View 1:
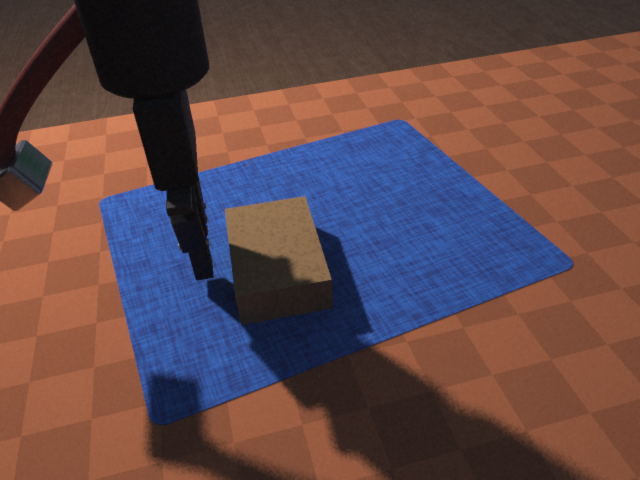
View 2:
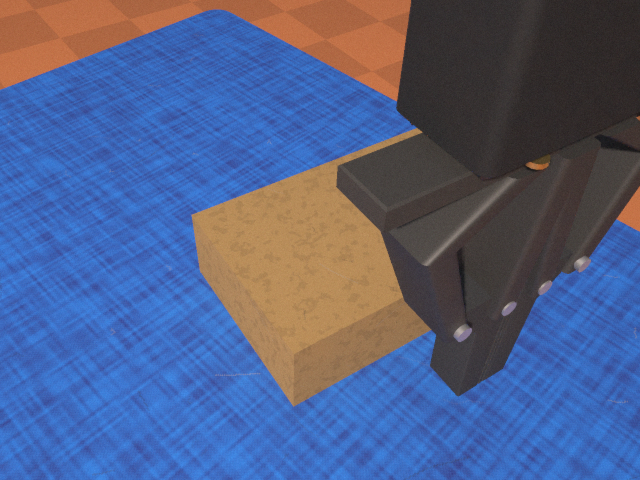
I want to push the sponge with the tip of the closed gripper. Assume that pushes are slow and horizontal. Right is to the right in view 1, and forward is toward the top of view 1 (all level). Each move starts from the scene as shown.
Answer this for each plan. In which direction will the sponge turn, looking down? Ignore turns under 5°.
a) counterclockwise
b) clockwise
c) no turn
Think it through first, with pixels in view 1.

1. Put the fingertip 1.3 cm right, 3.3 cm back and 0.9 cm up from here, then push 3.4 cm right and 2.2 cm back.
Center of mass: (275, 255)
Path: (213, 292) to (259, 313)
Looking along the push, its line passes 5.7 cm right of the center of mass.
Pushing on the right turns it counterclockwise.
Answer: a

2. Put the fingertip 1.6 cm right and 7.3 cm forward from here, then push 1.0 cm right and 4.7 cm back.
Center of mass: (275, 255)
Path: (236, 211) to (241, 247)
Looking along the push, its line passes 2.5 cm right of the center of mass.
Pushing on the right turns it counterclockwise.
Answer: a

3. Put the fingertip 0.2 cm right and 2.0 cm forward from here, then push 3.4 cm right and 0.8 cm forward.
Center of mass: (275, 255)
Path: (210, 252) to (254, 244)
Looking along the push, its line passes 2.3 cm left of the center of mass.
Pushing on the left turns it clockwise.
Answer: b
